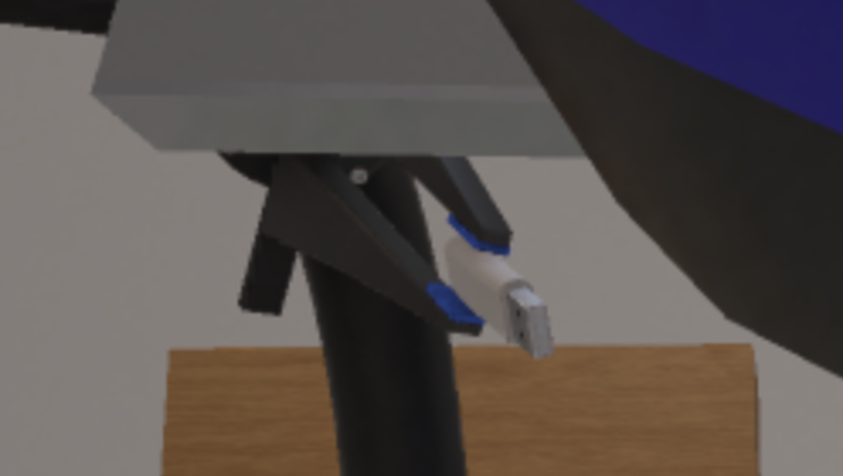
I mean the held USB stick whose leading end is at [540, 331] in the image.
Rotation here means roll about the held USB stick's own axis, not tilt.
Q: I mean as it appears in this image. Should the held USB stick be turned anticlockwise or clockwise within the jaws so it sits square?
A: Clockwise
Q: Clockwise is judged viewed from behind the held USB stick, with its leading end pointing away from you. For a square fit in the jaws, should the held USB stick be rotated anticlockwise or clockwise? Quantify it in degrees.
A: Anticlockwise, 24°
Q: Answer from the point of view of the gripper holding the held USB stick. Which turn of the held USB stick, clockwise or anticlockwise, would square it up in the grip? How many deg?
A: Anticlockwise, 24°
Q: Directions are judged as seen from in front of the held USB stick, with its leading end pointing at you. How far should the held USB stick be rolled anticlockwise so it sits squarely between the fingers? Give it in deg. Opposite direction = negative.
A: -24
